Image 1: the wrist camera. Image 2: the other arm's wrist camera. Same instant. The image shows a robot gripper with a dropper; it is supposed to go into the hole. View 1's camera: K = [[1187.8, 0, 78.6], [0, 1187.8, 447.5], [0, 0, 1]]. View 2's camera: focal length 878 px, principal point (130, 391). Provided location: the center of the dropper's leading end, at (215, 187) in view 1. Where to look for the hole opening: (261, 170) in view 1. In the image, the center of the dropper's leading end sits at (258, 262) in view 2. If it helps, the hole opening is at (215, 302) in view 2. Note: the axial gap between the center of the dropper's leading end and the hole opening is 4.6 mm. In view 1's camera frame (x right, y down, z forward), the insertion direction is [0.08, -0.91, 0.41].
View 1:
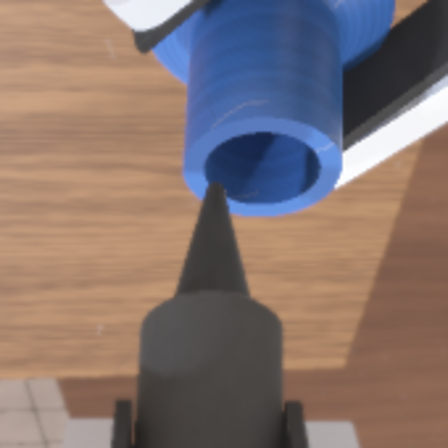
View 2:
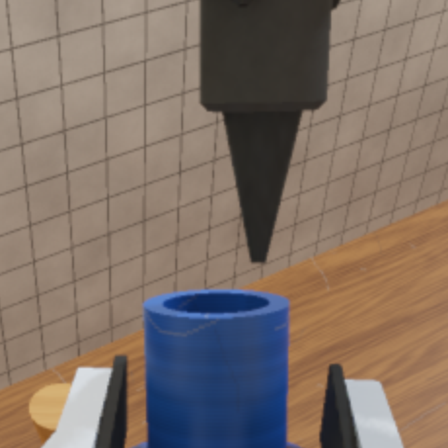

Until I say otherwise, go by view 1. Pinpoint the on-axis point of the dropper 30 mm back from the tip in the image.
(209, 422)
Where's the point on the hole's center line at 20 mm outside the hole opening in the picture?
(257, 318)
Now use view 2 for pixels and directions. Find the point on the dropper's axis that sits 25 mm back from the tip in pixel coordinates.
(264, 49)
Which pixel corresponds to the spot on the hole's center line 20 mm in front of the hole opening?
(215, 137)
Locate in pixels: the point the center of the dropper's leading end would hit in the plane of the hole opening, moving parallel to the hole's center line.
(257, 298)
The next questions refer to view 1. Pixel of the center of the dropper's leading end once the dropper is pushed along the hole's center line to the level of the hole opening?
(216, 154)
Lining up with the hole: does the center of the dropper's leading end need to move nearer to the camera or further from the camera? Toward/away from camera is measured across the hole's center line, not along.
Further
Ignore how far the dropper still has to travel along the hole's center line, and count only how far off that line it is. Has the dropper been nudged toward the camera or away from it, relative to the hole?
Toward it
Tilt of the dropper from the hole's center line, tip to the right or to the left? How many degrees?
Left, 1 degree
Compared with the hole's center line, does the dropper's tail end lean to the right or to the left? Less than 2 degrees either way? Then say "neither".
neither
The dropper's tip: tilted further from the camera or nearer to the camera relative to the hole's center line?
Further
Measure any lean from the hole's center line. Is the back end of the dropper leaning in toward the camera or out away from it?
toward
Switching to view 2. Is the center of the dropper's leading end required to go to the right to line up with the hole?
No
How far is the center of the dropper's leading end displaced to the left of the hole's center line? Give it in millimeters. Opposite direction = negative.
-5
